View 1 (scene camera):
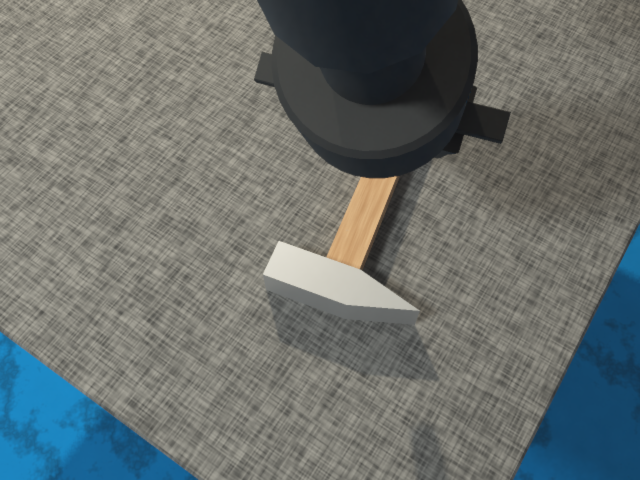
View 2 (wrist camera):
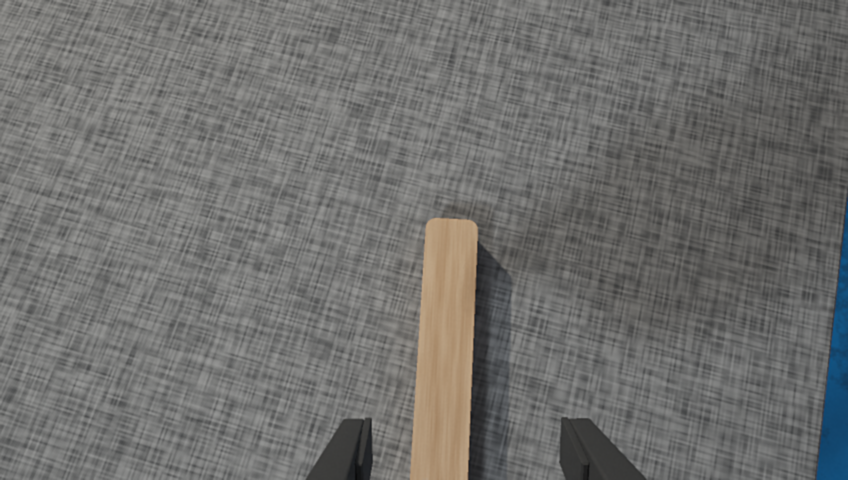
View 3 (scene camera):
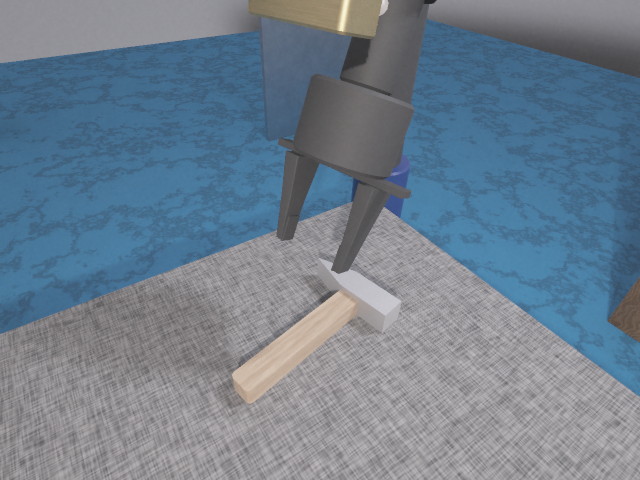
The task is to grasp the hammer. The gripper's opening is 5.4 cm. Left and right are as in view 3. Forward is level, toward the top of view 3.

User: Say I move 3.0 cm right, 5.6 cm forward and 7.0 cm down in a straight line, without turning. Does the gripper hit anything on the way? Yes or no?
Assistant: No
